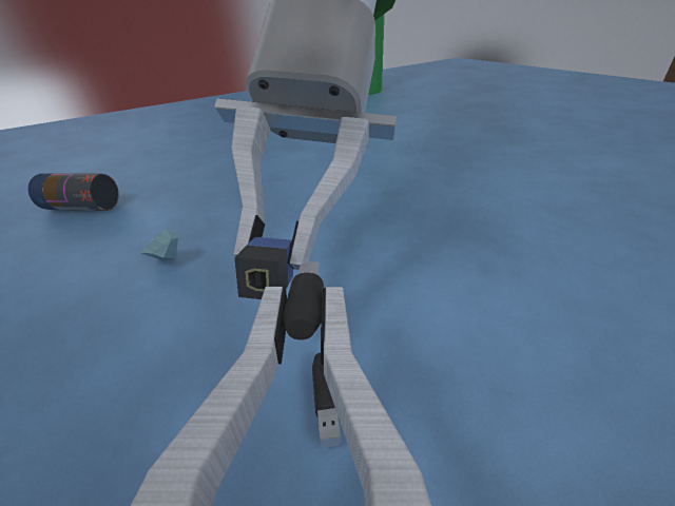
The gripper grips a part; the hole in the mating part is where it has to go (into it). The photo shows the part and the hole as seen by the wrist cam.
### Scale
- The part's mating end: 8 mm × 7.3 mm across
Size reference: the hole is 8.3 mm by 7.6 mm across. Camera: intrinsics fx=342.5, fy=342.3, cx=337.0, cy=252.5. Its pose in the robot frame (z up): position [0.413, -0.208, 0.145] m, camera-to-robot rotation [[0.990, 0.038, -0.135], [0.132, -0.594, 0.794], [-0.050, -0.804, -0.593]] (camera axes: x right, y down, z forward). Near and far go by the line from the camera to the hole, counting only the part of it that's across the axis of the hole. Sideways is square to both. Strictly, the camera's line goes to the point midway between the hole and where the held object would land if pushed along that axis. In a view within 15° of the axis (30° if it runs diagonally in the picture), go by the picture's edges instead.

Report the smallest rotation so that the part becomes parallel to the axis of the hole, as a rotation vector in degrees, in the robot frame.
[2, -2, -8]

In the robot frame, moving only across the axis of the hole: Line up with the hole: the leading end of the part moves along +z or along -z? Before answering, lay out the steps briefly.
Move right ≈ -16.0 mm, along [0.85, -0.12, -0.52]
Move to the far side ≈ 16.8 mm, along [-0.53, -0.19, -0.83]
z: -16.0 × -0.52 + 16.8 × -0.83 = -5.6 mm
=> -z

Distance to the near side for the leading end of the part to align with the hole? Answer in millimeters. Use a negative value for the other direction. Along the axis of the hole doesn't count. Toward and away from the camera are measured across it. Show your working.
Leading end at (309, 270), hole at (257, 279)
Gap along the axis ≈ 0.8 mm
Pushed straight in, it lands at (310, 269)
Its miss has a component of 35.5 px to the near side
Scale that way ≈ 2.11 px/mm
Offset = 35.5 / 2.11 = 16.8 mm
=> -16.8

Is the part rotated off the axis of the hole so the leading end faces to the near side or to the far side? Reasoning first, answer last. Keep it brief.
Leading end at (309, 270)
30 mm back along its center line: (303, 310)
If it were straight, that would be at (289, 313)
The difference has a component of 9.0 px to the near side
At about 2.62 px/mm, that's 9.0 / 2.62 = 3.4 mm
Its rear end leans asin(3.4 / 30) = 7° that way, so its leading end points to the far side
=> far side

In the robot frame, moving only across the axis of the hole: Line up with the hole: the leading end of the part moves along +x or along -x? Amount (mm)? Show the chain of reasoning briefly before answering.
Move right ≈ -16.0 mm, along [0.85, -0.12, -0.52]
Move to the far side ≈ 16.8 mm, along [-0.53, -0.19, -0.83]
x: -16.0 × 0.85 + 16.8 × -0.53 = -22.5 mm
=> 22.5 mm -x

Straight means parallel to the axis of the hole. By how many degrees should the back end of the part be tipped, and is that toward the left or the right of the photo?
6°, toward the left.

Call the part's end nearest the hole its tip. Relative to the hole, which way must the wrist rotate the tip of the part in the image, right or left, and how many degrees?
Right, 6 degrees

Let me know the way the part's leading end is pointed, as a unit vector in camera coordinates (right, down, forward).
[-0.01, -0.37, 0.93]

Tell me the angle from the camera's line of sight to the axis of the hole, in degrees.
35
